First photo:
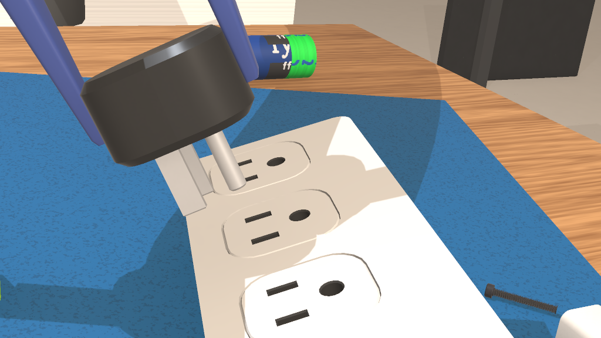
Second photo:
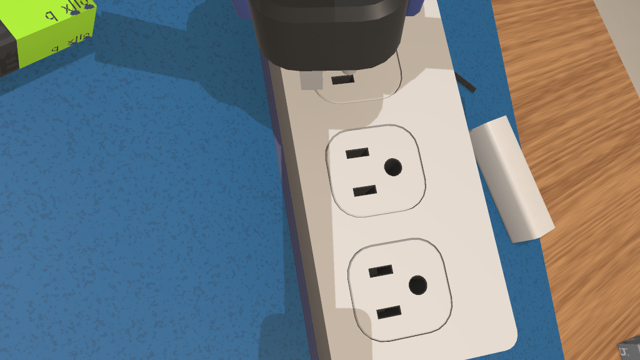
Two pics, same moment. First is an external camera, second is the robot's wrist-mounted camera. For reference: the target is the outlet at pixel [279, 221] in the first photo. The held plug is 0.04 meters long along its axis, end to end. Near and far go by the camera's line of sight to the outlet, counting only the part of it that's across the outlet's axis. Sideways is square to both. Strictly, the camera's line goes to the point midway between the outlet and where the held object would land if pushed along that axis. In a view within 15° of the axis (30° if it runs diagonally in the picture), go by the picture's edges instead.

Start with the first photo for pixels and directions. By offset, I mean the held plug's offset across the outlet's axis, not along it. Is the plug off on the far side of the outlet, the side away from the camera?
No
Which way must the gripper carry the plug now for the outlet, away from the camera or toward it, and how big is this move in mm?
Away from the camera, 10 mm.
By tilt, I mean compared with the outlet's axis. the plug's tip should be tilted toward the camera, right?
no
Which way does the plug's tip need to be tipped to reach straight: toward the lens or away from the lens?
Away from the lens, by 11°.
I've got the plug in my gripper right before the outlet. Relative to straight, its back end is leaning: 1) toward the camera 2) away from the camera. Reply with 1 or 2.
2
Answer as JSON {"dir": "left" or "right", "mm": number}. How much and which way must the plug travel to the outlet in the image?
{"dir": "right", "mm": 14}
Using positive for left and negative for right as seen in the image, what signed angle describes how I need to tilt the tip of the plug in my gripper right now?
8°
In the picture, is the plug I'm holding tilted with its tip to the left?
No
